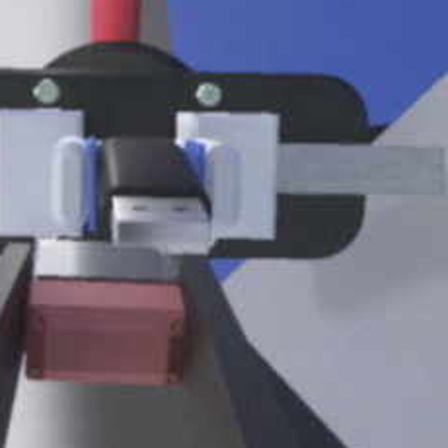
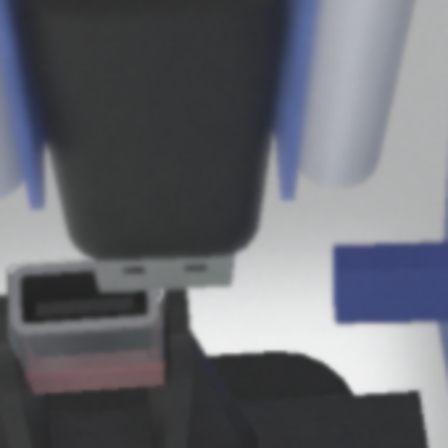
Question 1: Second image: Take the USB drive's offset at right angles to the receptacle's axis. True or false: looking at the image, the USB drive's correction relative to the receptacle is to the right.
False

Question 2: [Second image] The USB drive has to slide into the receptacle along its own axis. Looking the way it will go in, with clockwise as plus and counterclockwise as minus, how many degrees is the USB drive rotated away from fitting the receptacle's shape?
+2.0°

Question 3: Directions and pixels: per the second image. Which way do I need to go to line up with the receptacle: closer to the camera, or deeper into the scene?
Deeper into the scene.

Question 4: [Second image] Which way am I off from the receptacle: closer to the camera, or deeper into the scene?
Closer to the camera.
